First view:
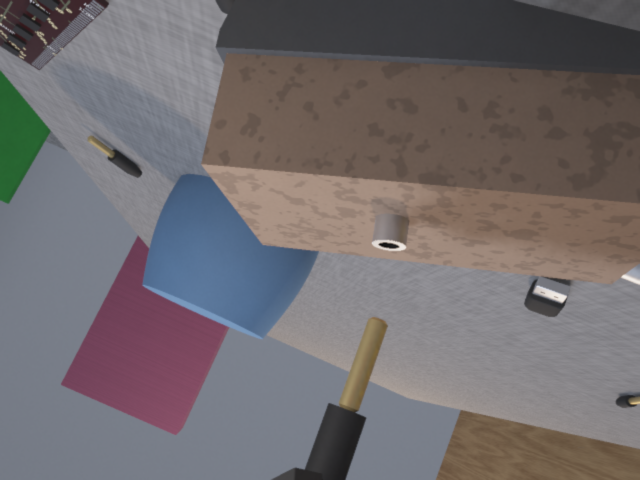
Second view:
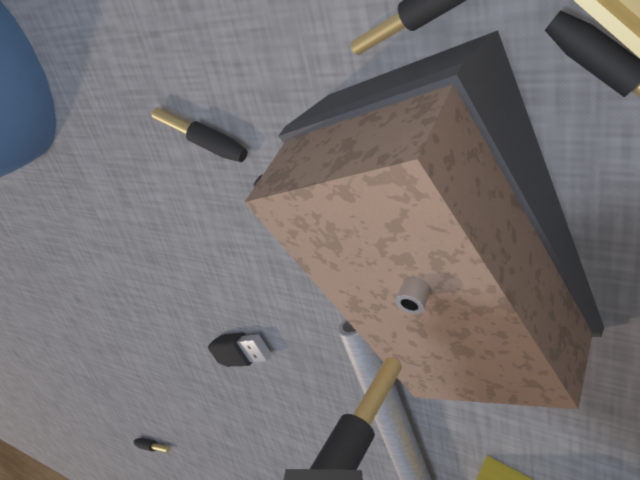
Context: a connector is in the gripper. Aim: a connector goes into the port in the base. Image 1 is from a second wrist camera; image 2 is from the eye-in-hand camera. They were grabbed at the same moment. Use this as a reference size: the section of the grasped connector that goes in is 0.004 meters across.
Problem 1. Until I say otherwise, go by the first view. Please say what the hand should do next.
Swing the connector's back end 12° right, pivoting on its tip. Move the connector 2.1 mm away from the camera. Then slide it straight in.
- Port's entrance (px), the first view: (388, 245)
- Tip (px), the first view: (379, 319)
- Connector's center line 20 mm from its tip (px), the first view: (343, 420)
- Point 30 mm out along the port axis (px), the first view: (369, 395)
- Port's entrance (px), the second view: (409, 304)
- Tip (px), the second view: (394, 362)
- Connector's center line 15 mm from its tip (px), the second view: (364, 415)
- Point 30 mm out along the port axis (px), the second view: (362, 420)
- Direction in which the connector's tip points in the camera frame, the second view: [0.49, -0.58, 0.65]
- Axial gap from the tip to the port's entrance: 15.8 mm
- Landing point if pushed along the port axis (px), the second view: (417, 304)
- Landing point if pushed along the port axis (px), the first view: (389, 242)
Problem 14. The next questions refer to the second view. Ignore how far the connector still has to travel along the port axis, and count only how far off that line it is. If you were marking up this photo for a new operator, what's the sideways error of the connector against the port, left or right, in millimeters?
Right, 1.6 mm
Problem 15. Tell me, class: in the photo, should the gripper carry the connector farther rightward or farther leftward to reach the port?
It should carry it farther leftward.
